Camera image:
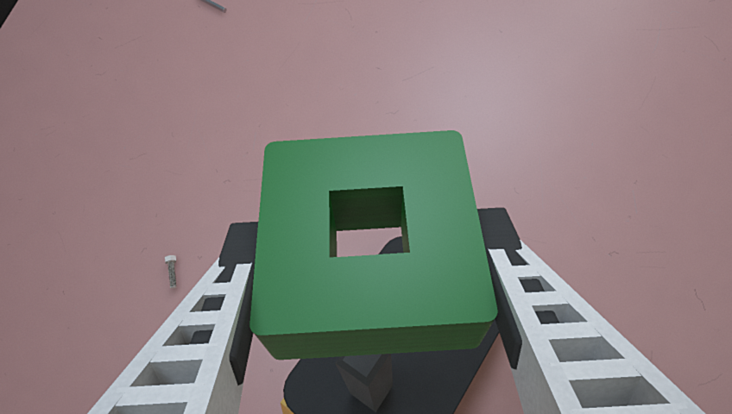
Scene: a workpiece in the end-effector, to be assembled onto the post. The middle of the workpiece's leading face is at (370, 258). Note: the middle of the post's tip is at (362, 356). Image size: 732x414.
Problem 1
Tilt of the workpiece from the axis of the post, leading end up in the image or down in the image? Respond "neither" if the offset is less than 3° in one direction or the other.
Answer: neither
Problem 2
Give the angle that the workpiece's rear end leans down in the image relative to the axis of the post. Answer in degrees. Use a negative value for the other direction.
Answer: -1
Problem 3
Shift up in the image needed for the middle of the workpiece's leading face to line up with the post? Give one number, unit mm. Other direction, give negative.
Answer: -7
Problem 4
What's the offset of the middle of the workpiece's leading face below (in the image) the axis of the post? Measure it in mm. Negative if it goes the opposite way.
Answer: -7
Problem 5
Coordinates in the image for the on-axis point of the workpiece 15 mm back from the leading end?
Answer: (368, 227)
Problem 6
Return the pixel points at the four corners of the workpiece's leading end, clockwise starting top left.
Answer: (280, 185), (451, 175), (482, 348), (269, 361)
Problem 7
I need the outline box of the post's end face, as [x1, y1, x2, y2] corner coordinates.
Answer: [342, 336, 382, 377]
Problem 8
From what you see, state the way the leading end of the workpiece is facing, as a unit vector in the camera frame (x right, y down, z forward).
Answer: [0.04, 0.53, 0.85]
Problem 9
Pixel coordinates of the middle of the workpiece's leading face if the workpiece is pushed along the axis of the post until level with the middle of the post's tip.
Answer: (380, 336)
